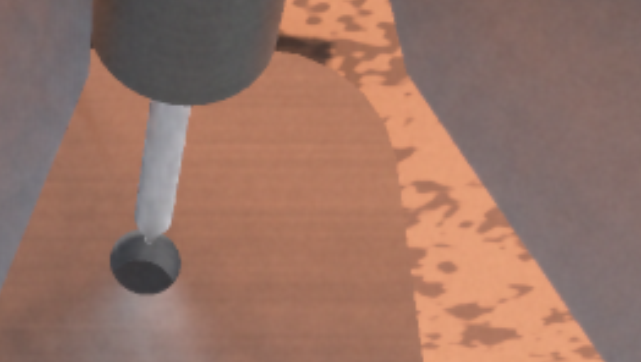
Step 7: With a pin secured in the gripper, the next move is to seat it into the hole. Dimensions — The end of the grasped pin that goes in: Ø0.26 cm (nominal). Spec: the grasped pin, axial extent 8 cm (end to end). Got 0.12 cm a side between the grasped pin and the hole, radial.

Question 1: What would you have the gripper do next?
It's lined up and straight, so slide it straight in.

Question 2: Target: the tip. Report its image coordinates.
(149, 242)

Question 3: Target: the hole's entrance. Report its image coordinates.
(145, 261)

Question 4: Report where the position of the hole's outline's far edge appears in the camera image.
(149, 229)

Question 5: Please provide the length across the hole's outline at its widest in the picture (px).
72

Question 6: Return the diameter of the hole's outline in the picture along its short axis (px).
65

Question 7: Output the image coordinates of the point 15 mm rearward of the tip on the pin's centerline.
(165, 138)

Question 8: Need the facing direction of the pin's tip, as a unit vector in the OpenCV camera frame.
[-0.01, 0.63, 0.78]

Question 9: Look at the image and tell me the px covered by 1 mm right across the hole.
14.3

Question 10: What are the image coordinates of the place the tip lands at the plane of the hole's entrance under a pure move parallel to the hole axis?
(148, 251)
